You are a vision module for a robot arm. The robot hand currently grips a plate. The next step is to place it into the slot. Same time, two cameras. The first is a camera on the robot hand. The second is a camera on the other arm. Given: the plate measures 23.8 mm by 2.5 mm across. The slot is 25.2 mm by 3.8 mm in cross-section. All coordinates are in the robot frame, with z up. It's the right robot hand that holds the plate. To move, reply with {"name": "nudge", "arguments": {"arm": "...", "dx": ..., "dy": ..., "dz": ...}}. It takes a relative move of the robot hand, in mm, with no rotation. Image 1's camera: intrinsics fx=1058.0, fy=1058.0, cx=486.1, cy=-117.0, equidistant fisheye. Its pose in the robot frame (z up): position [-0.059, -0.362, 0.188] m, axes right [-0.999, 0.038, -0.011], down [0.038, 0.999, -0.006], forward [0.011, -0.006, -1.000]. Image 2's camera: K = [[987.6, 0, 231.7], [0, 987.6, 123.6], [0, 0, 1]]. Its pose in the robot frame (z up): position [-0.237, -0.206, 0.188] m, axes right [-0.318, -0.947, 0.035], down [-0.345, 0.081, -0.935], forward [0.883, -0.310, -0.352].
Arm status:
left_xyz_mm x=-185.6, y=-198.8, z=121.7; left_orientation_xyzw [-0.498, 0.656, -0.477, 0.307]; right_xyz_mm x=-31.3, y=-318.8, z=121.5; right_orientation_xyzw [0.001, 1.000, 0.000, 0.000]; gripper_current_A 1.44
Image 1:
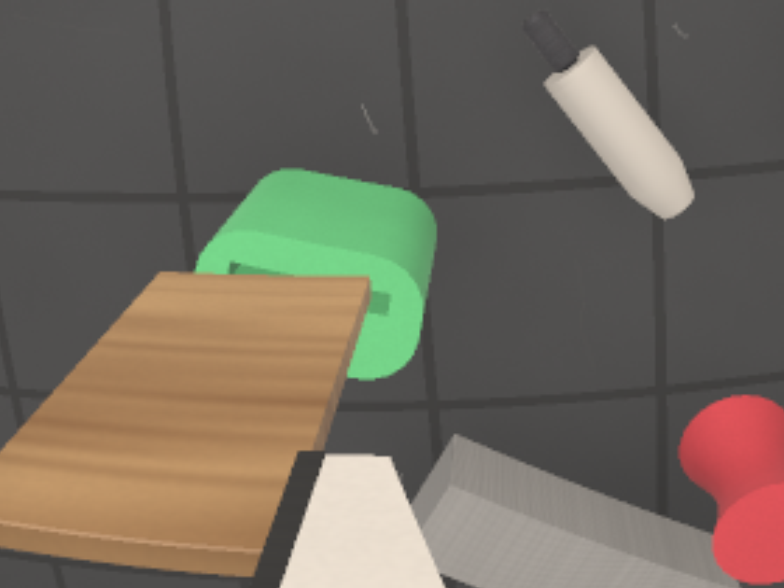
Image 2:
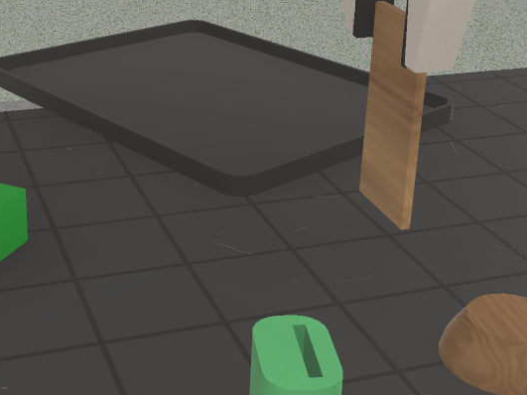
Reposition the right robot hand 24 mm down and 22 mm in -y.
{"name": "nudge", "arguments": {"arm": "right", "dx": 0.0, "dy": -22.0, "dz": -24.0}}
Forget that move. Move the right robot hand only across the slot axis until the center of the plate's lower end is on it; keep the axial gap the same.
{"name": "nudge", "arguments": {"arm": "right", "dx": 3.7, "dy": 17.0, "dz": 0.0}}
